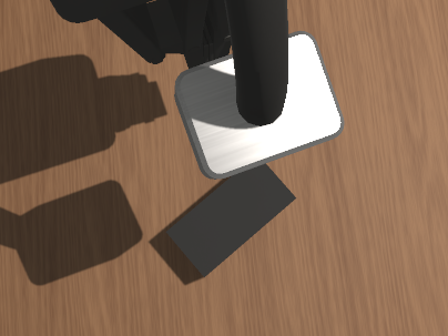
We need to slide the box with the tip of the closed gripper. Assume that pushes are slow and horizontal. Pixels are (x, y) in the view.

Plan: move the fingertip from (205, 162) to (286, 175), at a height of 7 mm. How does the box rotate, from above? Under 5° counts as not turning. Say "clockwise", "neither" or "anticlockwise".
clockwise
